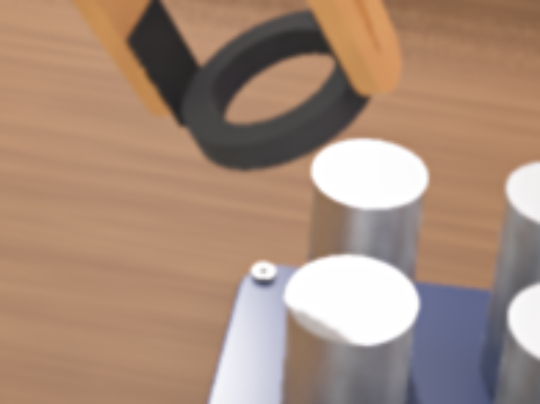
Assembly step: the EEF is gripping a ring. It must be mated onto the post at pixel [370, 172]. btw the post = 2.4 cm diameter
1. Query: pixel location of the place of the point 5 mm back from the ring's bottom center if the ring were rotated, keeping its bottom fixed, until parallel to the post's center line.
(288, 77)
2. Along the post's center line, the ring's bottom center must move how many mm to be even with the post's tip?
32 mm
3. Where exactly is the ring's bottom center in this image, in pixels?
(287, 100)
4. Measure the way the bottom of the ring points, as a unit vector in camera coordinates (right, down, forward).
[0.36, 0.76, 0.55]
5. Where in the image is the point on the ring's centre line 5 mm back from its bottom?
(276, 80)
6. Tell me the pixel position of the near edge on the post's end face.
(369, 206)
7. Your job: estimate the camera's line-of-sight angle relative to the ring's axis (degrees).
56°
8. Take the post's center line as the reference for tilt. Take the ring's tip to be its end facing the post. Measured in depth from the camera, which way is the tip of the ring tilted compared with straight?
Away from the camera
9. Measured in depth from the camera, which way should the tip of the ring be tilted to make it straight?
Toward the camera
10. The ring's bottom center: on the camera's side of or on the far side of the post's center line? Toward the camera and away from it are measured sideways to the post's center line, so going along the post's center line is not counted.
Camera's side
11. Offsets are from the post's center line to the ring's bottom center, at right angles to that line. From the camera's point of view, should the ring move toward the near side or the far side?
Toward the far side.
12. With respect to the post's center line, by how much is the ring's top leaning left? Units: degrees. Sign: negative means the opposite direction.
+26
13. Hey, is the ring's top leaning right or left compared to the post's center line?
Left
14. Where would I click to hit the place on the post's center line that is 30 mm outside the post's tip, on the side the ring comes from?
(382, 50)
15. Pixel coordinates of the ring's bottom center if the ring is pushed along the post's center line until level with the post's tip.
(278, 237)
